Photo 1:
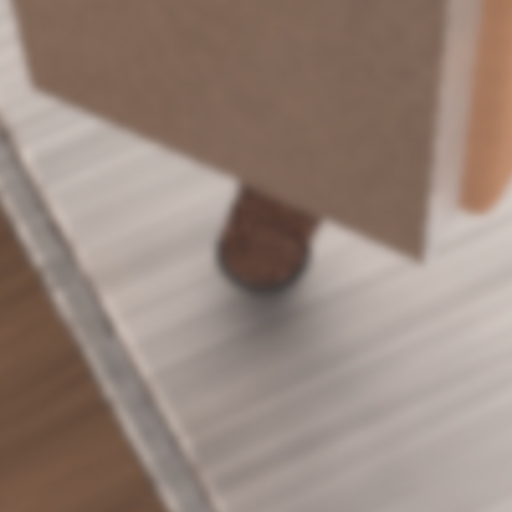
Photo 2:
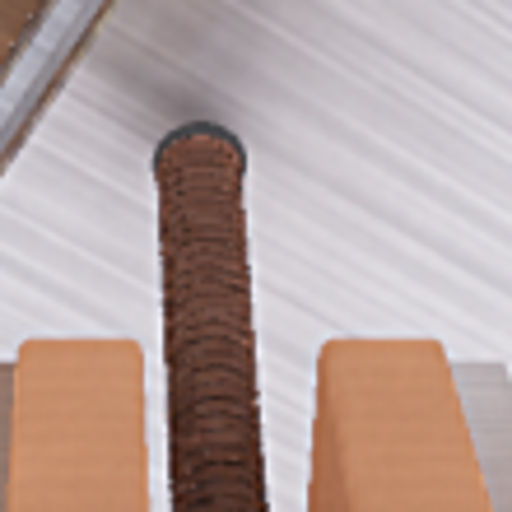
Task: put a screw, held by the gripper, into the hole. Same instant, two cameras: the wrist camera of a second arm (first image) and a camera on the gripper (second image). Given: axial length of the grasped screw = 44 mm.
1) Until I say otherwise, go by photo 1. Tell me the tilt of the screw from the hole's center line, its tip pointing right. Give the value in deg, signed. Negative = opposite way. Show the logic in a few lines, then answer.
Tip at [261, 247]
10 mm back along its center line: [291, 181]
If it were straight, that would be at [268, 168]
The difference has a component of 23.6 px right
At about 16.0 px/mm, that's 23.6 / 16.0 = 1.5 mm
Its back end leans asin(1.5 / 10) = 9° that way, so its tip points left
Answer: -9

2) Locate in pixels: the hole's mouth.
[262, 251]

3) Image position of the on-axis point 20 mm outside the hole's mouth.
[279, 82]

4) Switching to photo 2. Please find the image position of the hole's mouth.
[199, 165]

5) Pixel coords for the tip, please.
[199, 167]

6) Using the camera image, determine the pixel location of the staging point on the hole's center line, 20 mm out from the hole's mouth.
[213, 324]

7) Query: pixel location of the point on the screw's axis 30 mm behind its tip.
[217, 487]

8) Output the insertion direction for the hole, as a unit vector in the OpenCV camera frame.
[0.00, -0.65, 0.76]

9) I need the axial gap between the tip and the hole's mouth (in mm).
0.6 mm

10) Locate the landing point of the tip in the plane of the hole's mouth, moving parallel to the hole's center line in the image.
[198, 163]

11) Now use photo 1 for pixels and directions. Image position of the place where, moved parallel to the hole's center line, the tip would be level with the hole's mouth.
[260, 251]

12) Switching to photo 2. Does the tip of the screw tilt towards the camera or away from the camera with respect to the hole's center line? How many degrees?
Towards, 9°

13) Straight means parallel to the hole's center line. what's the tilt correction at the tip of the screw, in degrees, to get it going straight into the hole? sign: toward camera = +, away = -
-9°

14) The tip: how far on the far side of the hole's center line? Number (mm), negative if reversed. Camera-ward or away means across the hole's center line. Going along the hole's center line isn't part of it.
-0.1
